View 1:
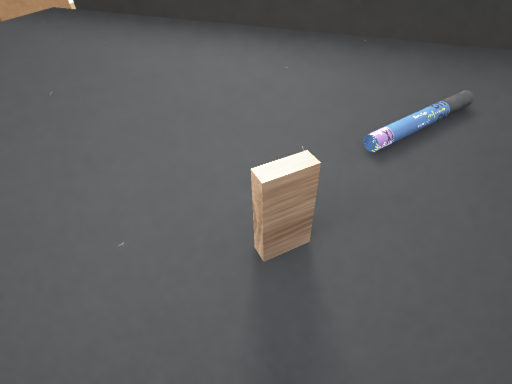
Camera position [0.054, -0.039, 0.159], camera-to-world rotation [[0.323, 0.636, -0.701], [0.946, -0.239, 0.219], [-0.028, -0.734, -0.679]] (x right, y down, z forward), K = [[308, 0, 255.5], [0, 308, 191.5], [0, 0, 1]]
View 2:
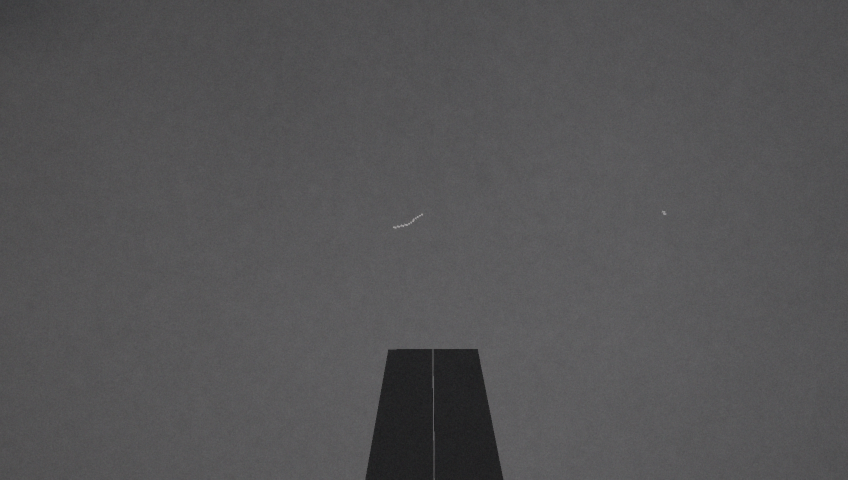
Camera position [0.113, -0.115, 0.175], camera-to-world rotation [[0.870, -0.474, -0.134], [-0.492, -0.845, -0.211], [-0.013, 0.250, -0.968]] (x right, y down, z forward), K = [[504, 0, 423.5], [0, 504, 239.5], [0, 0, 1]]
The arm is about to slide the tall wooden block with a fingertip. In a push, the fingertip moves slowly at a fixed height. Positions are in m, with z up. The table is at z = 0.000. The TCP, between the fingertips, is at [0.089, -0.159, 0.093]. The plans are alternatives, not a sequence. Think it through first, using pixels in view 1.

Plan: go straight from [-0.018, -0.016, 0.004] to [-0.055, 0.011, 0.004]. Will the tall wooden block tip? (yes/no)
Center of mass: [283, 209]
Path: [260, 311] to [281, 243]
The push is 0.004 m up, and the edge of the base is 0.007 m past the center of mass.
Tipping takes table friction over about 1.8, and most tables have less.
Answer: no

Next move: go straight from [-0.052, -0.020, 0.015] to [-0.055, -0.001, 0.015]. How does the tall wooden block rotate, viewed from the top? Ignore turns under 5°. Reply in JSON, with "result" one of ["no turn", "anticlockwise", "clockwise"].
Center of mass: [283, 209]
Path: [233, 250] to [263, 237]
The line of the push goes through the center of mass.
That leaves almost no lever to turn it.
Answer: {"result": "no turn"}

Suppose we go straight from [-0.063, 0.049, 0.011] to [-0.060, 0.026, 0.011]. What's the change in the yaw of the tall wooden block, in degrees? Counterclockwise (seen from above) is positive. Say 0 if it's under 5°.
Center of mass: [283, 209]
Path: [330, 211] to [300, 224]
Looking along the push, its line passes 0.001 m right of the center of mass.
That leaves almost no lever to turn it.
Answer: 0
